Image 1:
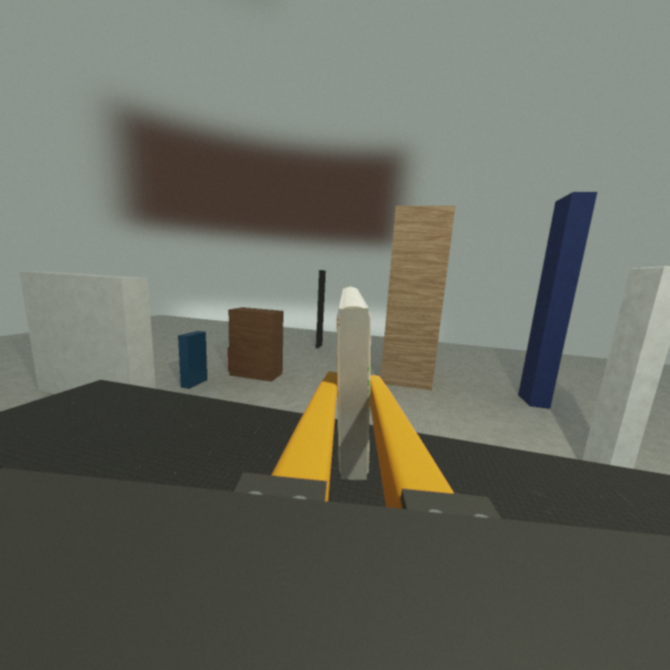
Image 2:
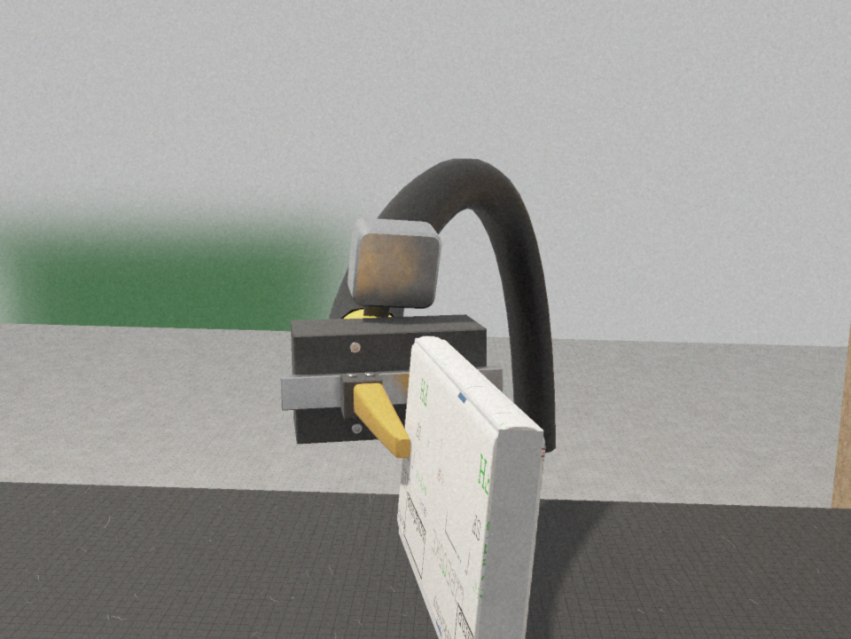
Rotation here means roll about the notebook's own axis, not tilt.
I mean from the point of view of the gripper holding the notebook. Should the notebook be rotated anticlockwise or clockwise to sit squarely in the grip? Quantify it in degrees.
5° clockwise
